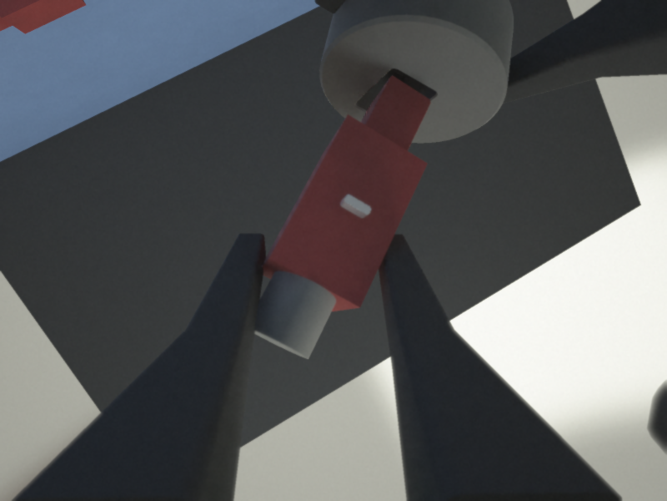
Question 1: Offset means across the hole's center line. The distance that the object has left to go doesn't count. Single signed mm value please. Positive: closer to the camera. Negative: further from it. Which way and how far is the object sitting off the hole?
3
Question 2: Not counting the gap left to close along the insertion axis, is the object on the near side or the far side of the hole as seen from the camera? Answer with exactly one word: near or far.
near
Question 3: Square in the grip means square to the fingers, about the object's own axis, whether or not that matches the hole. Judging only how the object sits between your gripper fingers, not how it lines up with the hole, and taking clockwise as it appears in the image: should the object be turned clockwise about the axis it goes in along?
No
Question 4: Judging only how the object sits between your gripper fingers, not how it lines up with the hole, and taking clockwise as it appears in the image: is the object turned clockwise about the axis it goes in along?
Yes
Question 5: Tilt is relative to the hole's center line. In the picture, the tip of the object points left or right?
right
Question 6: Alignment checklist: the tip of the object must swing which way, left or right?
left
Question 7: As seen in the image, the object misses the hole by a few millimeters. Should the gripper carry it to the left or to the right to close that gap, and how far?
To the left, 2 mm
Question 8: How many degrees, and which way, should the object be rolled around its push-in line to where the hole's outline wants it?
10° clockwise.
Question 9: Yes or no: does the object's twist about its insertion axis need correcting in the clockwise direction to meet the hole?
Yes
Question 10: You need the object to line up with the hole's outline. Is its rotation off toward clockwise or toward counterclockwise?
It's off toward counterclockwise.
